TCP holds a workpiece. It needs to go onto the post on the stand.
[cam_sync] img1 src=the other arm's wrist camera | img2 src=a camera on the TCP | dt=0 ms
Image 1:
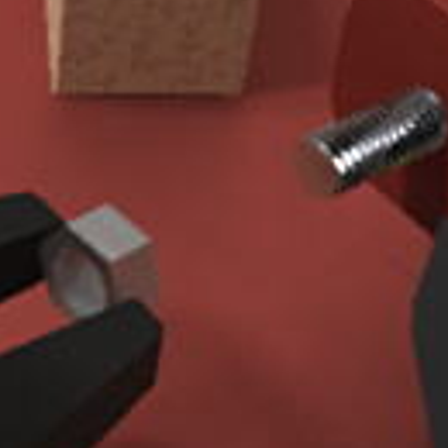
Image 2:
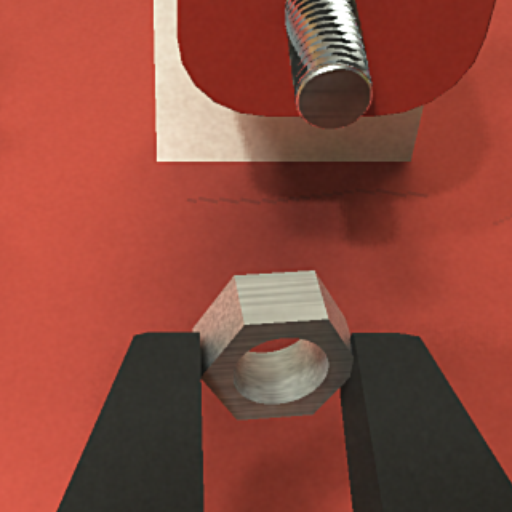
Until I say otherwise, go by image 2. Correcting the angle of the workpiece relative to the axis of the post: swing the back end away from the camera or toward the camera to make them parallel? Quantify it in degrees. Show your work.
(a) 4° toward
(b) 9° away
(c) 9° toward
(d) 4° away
If it were straight, the workpiece would be seen about 49° from end-on
It's seen about 45° from end-on
Its back end leans 49 - 45 = 4° toward the camera, so its leading end points away from the camera
Final answer: d
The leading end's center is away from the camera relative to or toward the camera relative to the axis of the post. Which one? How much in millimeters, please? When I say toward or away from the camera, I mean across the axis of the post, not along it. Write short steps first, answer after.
Image 2: leading end at x=268, y=320, post at x=334, y=99
Image 1: leading end at x=123, y=261, post at x=314, y=169
Let g be the gap along the axis, d the offset away from image 2's camera, and s the offset to the right in image 2
s ≈ -6.6 mm
In image 2 it looks 14.2 mm out along the axis: 0.61 g + 0.79 d + 0.05 s = 14.2
In image 1 it looks 0.2 mm across the axis (down is positive): 0.73 d + 0.68 s = 0.2
Solving: g = 15.5 mm, d = 6.4 mm
Final answer: 6.4 mm away
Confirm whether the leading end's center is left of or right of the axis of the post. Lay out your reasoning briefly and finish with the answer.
Leading end at x=268, y=320, post at x=334, y=99
Gap along the axis ≈ 15.6 mm
Pushed straight on, it lands at x=257, y=176
Its miss has a component of 84.7 px left
Scale that way ≈ 12.86 px/mm
Offset = 84.7 / 12.86 = 6.6 mm
Final answer: left
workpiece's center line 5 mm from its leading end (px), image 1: x=80, y=283
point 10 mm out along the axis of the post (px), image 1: x=222, y=212
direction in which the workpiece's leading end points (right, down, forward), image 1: [0.78, -0.39, 0.49]
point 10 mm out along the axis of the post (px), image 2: x=348, y=188
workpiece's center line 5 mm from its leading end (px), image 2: x=280, y=371
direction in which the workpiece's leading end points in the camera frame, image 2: [-0.10, -0.74, 0.67]
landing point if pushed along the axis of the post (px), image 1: x=261, y=196
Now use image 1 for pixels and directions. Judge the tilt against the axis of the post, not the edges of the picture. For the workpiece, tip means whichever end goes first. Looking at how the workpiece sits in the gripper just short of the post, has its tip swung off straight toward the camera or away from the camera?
Its tip has swung 7° away from the camera.
